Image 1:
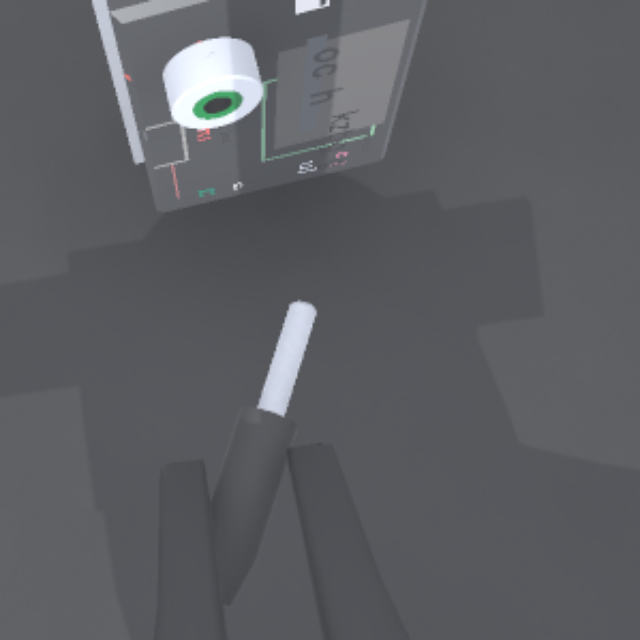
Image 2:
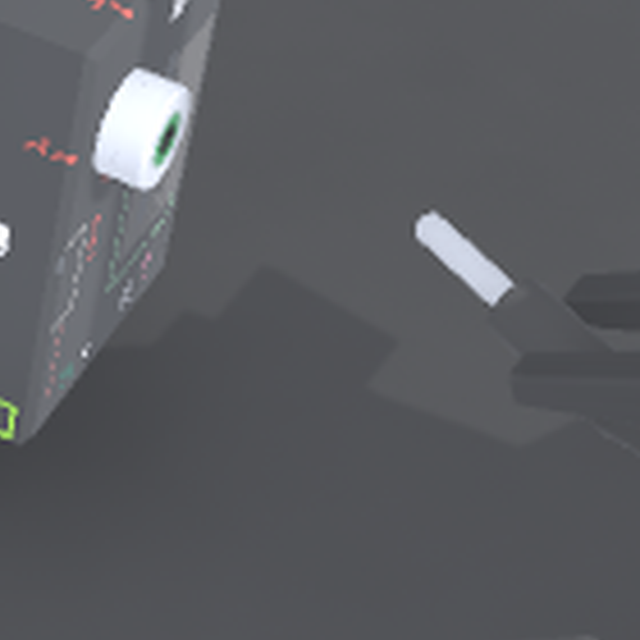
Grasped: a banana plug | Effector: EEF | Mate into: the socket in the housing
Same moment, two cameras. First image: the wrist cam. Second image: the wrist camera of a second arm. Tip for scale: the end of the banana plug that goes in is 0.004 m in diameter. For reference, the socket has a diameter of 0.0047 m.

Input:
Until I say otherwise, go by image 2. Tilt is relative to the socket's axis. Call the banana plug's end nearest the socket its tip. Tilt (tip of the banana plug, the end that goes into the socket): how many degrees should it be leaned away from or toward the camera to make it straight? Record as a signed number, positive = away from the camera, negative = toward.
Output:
-24°
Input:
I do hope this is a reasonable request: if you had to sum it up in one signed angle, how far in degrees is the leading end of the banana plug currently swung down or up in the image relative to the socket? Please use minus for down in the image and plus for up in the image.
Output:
+18°
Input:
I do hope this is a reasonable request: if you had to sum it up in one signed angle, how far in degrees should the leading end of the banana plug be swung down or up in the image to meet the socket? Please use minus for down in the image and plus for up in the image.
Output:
-18°
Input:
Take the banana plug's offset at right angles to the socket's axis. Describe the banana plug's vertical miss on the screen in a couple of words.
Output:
Too far up
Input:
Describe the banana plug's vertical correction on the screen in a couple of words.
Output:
Move it down
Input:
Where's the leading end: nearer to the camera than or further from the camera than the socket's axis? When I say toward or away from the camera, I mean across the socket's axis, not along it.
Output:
Further
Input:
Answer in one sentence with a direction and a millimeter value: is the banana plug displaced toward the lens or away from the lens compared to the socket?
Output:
It is displaced 5.0 mm away from the lens.
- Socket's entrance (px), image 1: (217, 105)
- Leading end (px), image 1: (304, 305)
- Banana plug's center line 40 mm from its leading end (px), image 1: (223, 563)
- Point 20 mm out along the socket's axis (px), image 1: (245, 217)
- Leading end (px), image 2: (424, 222)
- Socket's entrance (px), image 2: (167, 139)
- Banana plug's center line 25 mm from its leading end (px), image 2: (551, 338)
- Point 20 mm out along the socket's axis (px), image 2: (303, 194)
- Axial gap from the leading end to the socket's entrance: 35.3 mm
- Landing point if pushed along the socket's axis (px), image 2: (182, 125)
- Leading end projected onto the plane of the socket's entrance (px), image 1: (251, 100)
